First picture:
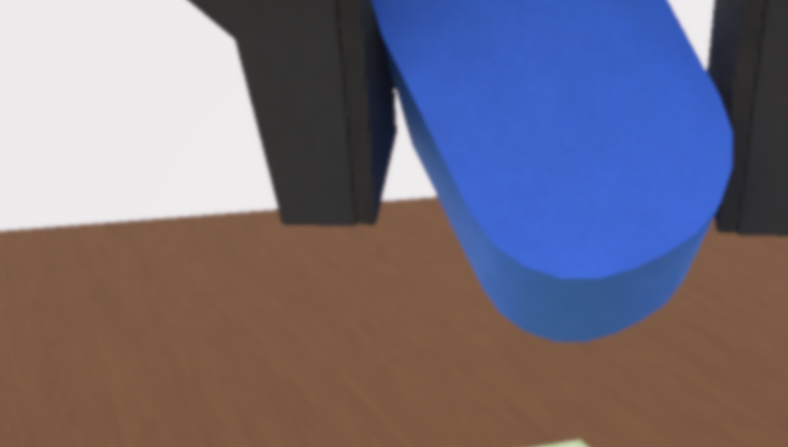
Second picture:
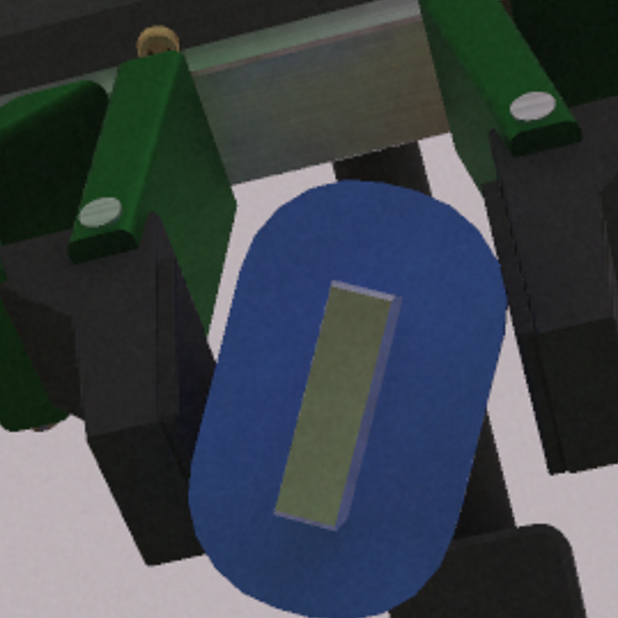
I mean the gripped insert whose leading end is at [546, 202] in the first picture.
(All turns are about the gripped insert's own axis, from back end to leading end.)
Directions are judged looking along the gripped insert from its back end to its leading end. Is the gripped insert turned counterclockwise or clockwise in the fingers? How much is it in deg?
Counterclockwise, 27°
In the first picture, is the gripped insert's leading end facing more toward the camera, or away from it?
Away
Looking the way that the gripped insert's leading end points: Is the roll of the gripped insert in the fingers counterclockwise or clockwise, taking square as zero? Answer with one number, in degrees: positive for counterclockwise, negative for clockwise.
27
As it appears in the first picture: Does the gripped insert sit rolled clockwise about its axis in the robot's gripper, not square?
No
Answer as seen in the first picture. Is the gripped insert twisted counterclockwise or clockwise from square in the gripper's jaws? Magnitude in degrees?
Counterclockwise, 27°
